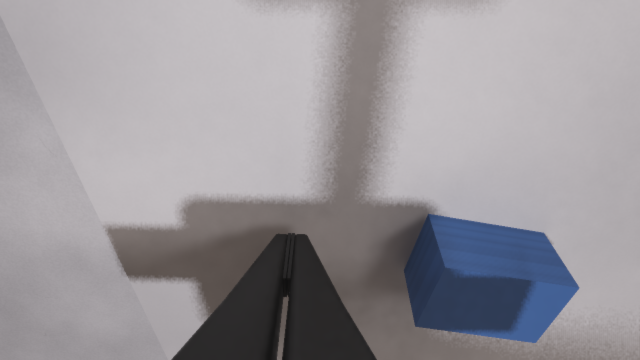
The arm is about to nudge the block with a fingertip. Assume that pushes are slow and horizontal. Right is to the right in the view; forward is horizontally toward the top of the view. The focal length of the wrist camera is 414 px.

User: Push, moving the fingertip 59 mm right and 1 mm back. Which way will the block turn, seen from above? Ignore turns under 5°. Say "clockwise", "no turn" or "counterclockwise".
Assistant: clockwise
